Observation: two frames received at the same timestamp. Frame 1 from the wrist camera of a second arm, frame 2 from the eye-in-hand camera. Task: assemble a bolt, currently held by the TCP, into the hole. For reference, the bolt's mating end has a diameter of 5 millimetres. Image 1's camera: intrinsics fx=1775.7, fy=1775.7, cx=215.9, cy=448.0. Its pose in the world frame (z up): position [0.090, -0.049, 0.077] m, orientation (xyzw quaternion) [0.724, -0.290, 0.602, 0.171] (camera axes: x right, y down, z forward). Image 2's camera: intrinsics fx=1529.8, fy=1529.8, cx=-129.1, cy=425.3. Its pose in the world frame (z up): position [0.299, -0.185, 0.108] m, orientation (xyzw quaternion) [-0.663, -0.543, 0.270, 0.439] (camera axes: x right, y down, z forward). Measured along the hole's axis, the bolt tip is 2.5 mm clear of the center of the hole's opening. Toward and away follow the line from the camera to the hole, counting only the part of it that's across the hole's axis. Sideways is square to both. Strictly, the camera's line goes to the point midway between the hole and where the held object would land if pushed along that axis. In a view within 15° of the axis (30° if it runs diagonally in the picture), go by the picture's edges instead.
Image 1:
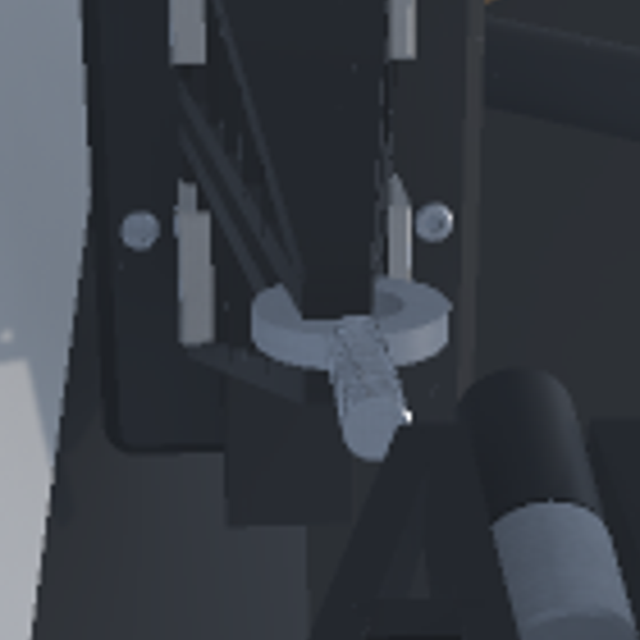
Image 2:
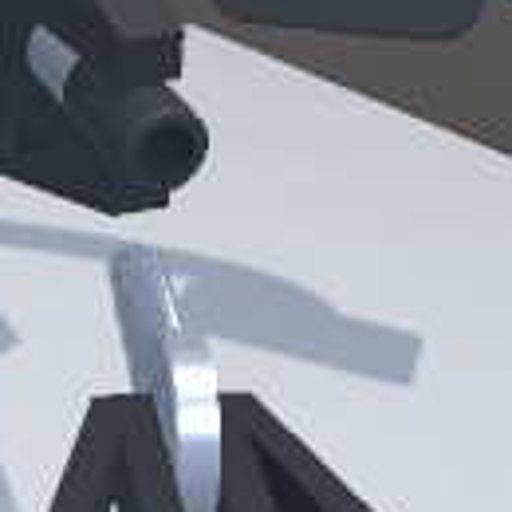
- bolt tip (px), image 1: (377, 429)
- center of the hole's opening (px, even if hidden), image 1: (512, 412)
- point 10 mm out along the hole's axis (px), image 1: (493, 331)
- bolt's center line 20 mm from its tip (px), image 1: (354, 337)
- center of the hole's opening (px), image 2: (166, 154)
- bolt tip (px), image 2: (136, 265)
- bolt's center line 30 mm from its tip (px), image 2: (190, 492)
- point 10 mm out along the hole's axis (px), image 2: (216, 210)
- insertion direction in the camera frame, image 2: [-0.25, -0.58, 0.77]
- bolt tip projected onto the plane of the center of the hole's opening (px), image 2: (125, 251)
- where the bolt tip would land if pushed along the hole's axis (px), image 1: (380, 451)

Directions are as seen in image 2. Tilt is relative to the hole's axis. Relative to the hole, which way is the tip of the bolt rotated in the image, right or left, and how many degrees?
Right, 12 degrees

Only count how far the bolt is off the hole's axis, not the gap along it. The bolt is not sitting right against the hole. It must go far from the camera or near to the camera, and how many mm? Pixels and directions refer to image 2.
Near to the camera, by 5.3 mm.

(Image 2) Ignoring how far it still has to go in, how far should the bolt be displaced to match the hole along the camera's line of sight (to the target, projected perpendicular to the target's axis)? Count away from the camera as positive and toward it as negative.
-5.3 mm

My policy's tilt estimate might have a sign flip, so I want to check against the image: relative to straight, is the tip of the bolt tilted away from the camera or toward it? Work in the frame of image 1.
The tip is tilted toward the camera.
